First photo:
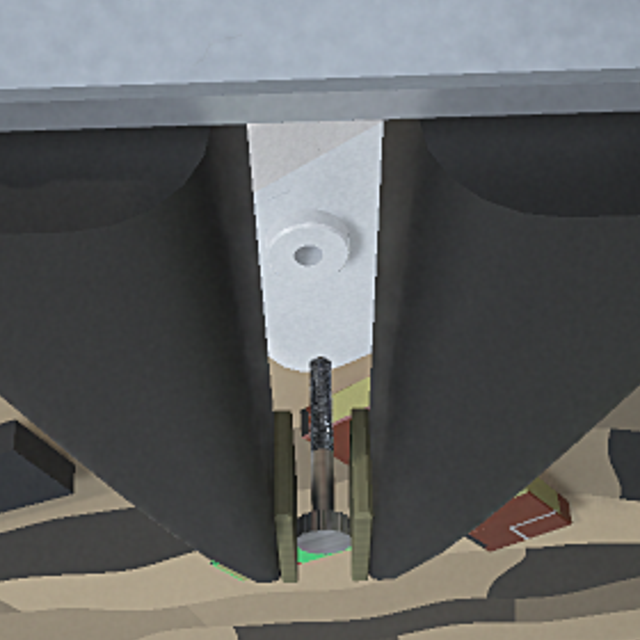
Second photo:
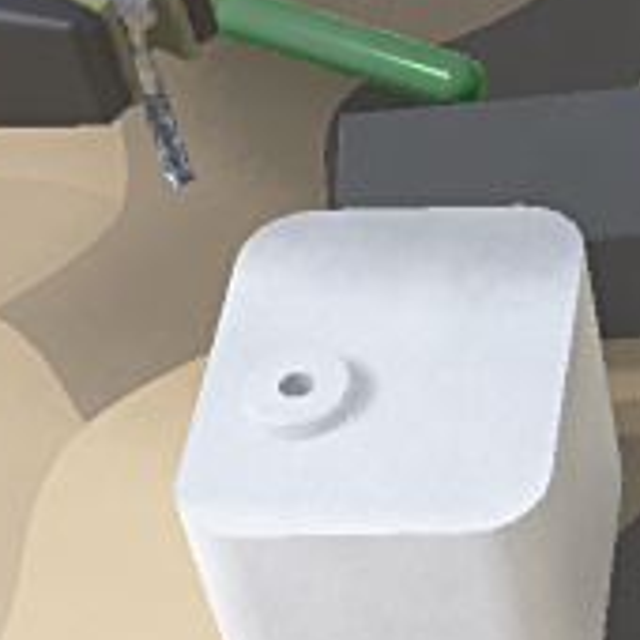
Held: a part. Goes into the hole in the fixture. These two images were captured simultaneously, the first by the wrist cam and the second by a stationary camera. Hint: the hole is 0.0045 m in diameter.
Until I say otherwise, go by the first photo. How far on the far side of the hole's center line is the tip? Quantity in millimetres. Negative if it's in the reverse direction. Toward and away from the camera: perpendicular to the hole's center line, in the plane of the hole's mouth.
-10
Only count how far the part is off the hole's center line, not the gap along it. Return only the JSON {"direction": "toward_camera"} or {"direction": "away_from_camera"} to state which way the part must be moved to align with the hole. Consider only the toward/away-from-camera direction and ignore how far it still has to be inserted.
{"direction": "away_from_camera"}
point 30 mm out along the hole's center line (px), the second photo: (241, 188)
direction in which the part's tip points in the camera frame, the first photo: [-0.01, -0.92, 0.40]
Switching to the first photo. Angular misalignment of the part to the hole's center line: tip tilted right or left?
right
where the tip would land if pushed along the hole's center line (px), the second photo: (235, 355)
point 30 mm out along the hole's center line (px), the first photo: (321, 423)
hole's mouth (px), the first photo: (308, 255)
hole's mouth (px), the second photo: (297, 384)
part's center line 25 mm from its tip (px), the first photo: (323, 534)
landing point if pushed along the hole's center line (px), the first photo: (308, 207)
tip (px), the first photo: (320, 362)
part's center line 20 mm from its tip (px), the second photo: (134, 41)
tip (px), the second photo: (182, 180)
